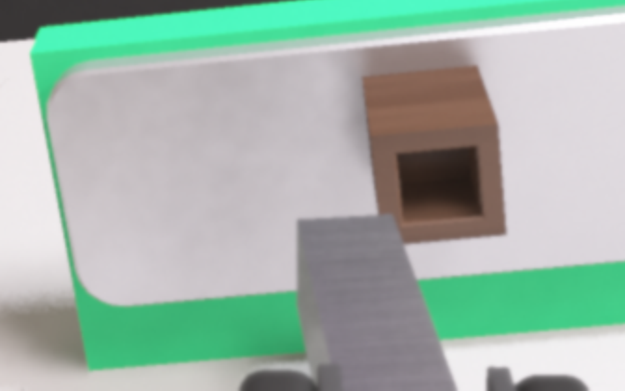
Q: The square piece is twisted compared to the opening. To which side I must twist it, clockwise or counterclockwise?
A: Counterclockwise
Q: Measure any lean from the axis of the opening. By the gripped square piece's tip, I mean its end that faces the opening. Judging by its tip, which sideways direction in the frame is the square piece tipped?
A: Left
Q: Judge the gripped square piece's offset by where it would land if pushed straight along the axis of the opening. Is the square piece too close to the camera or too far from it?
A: Too close
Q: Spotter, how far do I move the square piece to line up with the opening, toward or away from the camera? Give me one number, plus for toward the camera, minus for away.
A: -11.1 mm
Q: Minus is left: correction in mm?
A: 13.4 mm
